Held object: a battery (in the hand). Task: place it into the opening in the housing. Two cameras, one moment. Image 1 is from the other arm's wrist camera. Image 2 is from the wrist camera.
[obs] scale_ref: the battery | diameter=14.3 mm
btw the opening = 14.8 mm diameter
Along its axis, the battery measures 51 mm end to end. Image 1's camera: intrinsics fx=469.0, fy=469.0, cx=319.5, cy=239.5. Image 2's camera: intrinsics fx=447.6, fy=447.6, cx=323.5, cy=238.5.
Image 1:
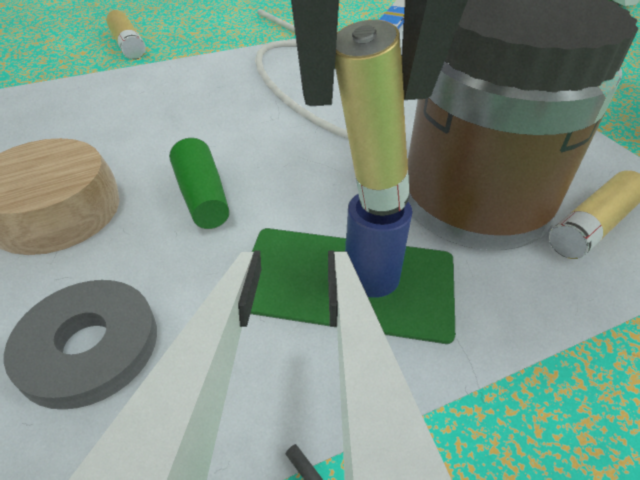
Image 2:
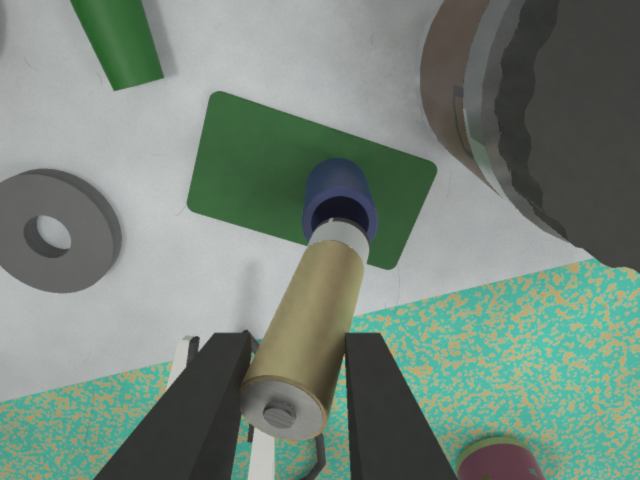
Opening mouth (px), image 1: (380, 208)
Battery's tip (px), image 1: (384, 196)
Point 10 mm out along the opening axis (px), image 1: (383, 181)
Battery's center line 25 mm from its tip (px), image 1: (376, 130)
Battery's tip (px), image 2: (341, 242)
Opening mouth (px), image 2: (340, 223)
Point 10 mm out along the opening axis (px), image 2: (341, 239)
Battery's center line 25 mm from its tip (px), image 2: (318, 307)
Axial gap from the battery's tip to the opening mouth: 6 mm
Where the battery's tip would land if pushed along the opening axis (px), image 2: (340, 232)
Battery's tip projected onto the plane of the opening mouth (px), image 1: (382, 213)

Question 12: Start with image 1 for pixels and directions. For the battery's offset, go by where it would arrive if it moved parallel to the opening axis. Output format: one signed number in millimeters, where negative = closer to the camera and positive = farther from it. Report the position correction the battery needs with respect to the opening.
2

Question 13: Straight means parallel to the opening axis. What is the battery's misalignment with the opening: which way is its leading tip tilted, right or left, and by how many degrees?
Right, 9 degrees

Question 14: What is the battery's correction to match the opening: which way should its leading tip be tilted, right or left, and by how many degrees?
Left, 9 degrees

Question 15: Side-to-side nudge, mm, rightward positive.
-1 mm

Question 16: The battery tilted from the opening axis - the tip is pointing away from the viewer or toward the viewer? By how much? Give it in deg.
Away, 11°

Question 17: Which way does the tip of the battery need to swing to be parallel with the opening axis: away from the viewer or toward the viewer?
Toward
